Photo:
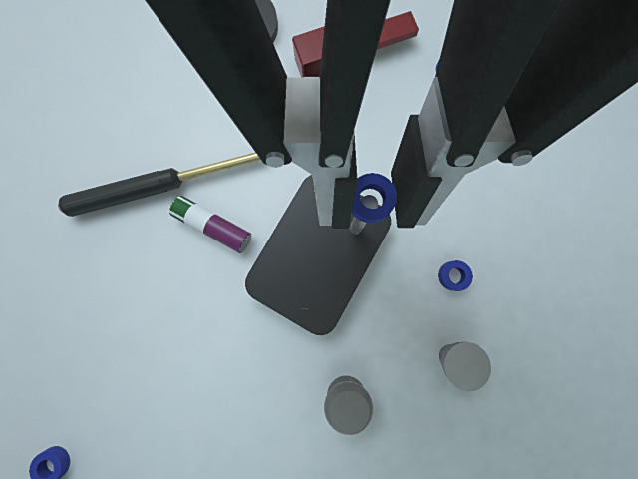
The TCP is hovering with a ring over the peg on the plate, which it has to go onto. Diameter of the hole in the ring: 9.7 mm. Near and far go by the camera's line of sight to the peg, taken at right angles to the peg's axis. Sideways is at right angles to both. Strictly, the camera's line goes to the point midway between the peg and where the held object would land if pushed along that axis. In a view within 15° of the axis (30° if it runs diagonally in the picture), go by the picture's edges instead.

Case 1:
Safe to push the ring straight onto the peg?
Yes. It's lined up and straight, so slide it straight on.
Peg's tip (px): (369, 203)
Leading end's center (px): (370, 200)
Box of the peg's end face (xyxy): [360, 194, 378, 211]
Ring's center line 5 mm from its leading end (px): (371, 197)
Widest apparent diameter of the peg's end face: 17 px
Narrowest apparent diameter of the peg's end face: 17 px
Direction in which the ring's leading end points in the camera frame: [0.02, 0.14, 0.99]
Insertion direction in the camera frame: [0.02, 0.14, 0.99]
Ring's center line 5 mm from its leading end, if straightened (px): (371, 197)
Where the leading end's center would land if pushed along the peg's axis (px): (369, 201)
